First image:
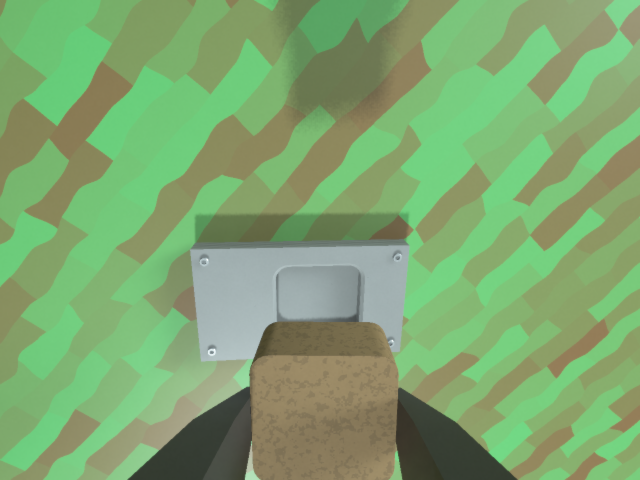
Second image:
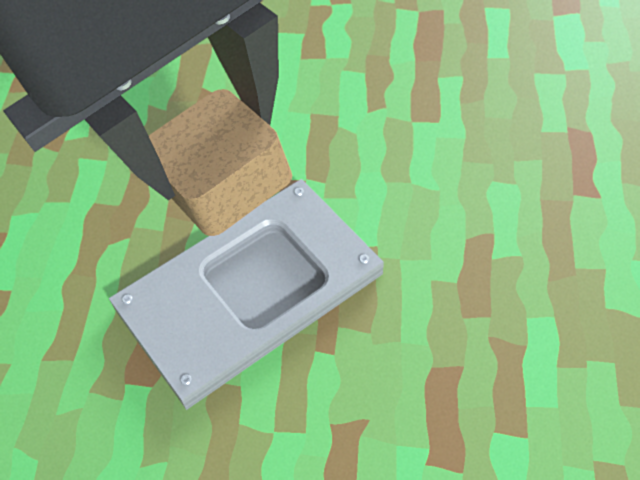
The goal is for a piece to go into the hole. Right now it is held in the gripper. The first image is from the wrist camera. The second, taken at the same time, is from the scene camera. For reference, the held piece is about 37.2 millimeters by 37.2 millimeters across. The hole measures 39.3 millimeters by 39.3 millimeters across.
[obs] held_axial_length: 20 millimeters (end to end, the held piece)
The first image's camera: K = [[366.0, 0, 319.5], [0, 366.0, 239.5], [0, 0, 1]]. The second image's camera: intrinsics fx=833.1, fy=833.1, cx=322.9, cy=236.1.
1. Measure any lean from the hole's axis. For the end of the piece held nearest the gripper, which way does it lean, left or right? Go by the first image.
left

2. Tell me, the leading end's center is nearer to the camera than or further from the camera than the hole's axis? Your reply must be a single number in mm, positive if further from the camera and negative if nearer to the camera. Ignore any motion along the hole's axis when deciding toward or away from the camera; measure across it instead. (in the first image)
-6.5

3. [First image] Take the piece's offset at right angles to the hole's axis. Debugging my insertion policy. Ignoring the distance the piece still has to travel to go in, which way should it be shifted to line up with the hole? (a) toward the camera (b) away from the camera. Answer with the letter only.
b

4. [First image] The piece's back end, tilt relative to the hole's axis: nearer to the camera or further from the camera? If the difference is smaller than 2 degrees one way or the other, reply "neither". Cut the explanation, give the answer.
nearer

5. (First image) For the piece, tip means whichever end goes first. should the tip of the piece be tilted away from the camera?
no

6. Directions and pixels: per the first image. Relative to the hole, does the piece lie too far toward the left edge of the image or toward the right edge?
It lies too far toward the left edge.

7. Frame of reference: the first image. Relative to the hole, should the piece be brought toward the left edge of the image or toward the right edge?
It should be brought toward the right edge.

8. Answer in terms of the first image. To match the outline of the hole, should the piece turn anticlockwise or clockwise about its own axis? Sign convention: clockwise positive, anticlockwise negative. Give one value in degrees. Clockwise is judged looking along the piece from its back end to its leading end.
+0.5
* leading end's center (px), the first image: x=323, y=378
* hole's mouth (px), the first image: x=318, y=306
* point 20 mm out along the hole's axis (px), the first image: x=323, y=329
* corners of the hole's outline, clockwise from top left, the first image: x=275, y=268, x=362, y=266, x=358, y=341, x=277, y=345
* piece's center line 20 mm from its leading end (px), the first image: x=323, y=421
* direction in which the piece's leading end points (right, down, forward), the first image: [0.01, -0.19, 0.98]
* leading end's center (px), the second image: x=225, y=180
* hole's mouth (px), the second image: x=263, y=272
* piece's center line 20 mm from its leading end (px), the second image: x=207, y=141
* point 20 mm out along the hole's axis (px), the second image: x=257, y=244
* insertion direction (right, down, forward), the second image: [0.05, 0.57, 0.82]
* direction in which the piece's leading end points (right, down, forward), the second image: [0.21, 0.58, 0.79]
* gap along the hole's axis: 57.4 mm
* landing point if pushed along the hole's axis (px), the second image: x=246, y=268
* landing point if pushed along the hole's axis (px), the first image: x=309, y=295

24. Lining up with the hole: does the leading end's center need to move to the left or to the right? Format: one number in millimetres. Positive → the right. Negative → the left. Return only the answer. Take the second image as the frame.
+6.3
